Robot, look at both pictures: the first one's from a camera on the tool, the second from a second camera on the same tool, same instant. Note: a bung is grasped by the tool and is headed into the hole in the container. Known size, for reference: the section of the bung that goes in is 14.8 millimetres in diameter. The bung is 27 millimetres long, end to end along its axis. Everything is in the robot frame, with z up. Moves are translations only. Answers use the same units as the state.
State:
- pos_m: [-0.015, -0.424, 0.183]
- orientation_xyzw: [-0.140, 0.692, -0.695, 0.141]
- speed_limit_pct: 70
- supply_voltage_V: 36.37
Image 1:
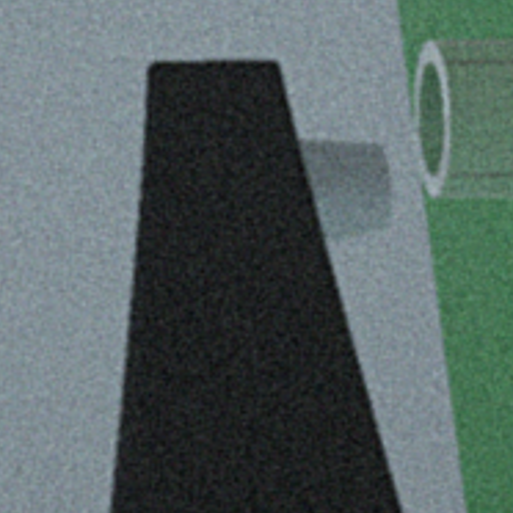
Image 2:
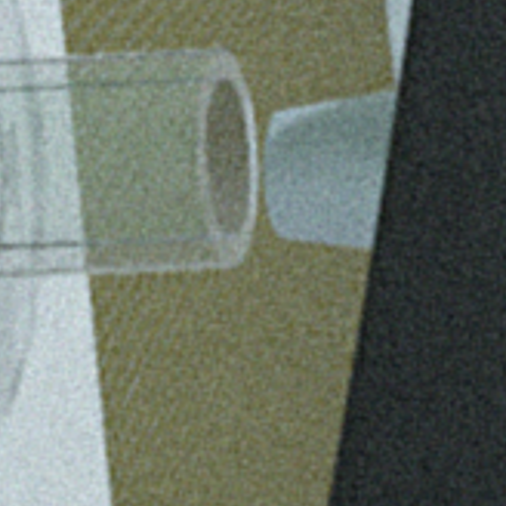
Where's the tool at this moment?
[-0.015, -0.424, 0.183]
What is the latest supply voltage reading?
36.37 V
